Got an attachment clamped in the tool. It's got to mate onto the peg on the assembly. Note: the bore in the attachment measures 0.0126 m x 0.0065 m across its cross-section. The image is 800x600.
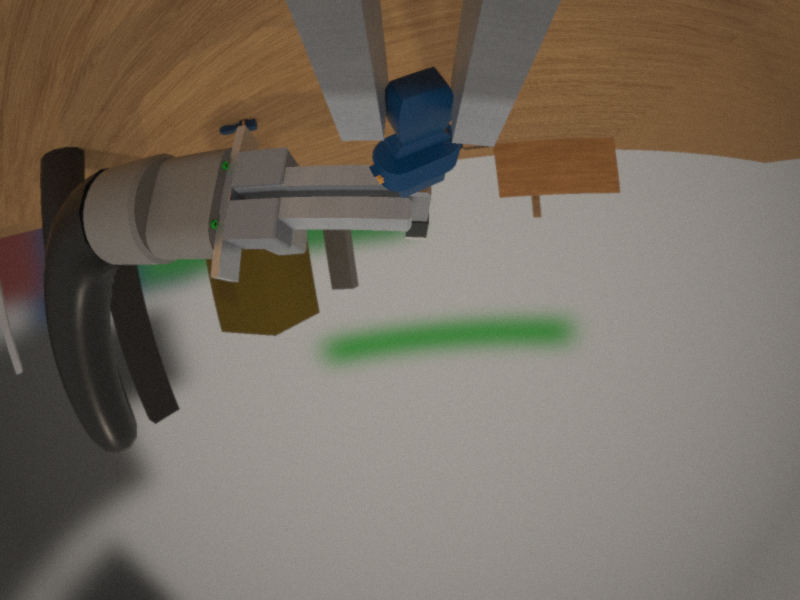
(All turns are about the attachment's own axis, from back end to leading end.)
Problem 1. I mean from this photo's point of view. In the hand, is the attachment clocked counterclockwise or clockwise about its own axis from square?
counterclockwise

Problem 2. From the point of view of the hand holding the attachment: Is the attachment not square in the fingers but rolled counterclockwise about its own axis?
yes

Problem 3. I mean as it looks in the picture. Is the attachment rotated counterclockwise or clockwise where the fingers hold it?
counterclockwise

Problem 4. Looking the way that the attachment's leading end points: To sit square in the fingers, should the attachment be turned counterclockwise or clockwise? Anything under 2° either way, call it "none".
clockwise
